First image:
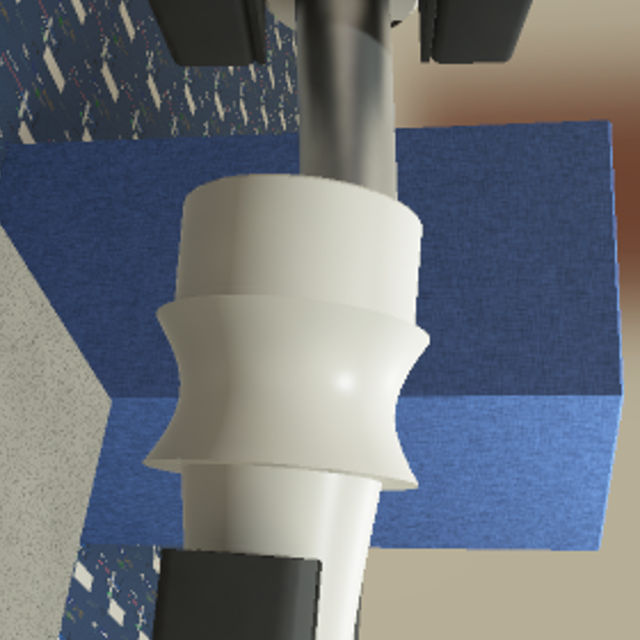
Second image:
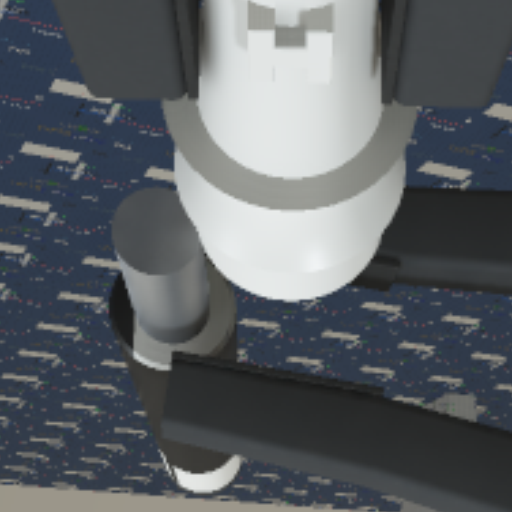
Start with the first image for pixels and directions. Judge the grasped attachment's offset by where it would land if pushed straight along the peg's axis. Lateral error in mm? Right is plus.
-4 mm
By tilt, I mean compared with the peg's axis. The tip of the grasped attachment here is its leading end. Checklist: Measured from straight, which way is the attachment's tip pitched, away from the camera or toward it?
The tip is pitched 3° toward the camera.
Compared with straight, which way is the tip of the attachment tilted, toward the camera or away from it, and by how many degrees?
Toward the camera, 3°
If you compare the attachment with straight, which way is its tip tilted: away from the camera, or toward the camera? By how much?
Toward the camera, 3 degrees
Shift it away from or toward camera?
Away
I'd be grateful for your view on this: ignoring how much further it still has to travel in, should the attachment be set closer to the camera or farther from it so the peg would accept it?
farther
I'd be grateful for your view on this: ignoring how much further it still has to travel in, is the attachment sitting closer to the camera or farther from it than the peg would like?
closer
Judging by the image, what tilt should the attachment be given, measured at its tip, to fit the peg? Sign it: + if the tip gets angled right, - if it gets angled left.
-6°
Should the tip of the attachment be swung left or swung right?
It should be swung left.
